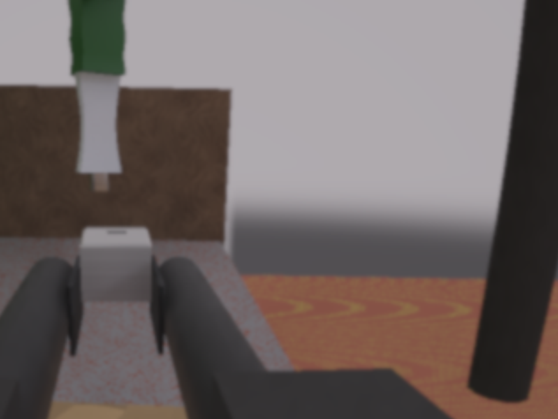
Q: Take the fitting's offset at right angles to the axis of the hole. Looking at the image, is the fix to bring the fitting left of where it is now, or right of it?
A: The fix is to bring it right.
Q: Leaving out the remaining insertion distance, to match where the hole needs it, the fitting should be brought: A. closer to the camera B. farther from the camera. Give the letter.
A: A
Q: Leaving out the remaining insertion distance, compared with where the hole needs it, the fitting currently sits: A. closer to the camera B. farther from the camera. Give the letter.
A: B
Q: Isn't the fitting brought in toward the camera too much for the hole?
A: No
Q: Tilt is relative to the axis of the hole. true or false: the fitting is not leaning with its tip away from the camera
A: true
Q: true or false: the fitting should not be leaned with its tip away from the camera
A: false
